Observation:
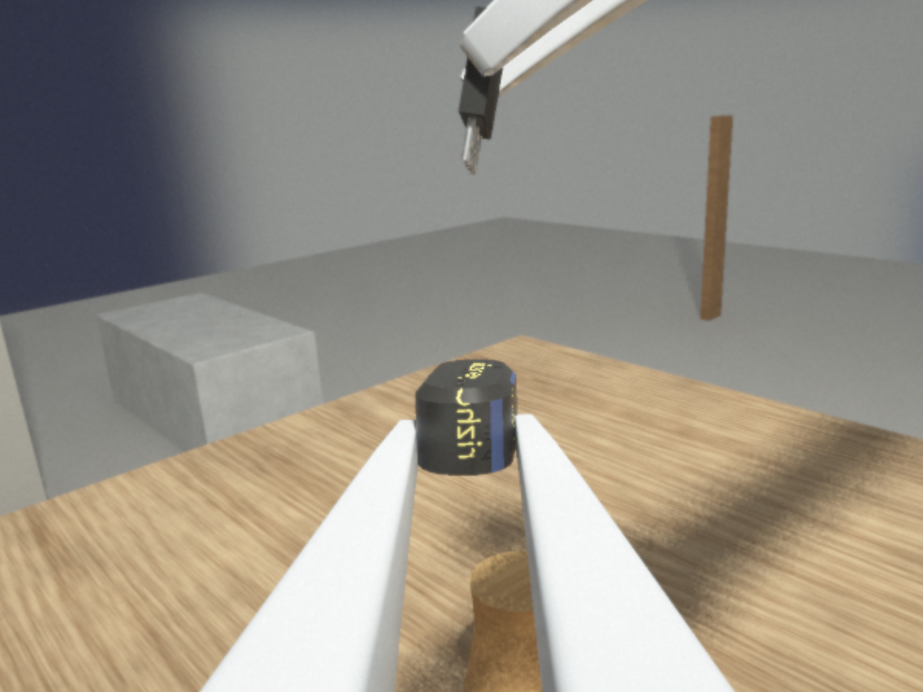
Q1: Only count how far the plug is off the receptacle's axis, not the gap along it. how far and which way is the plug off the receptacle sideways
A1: 2.0 mm right
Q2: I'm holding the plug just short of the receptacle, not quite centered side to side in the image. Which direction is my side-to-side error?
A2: Rightward.
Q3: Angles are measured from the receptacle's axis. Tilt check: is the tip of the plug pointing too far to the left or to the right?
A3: left
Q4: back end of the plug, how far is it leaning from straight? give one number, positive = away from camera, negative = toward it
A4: +6°
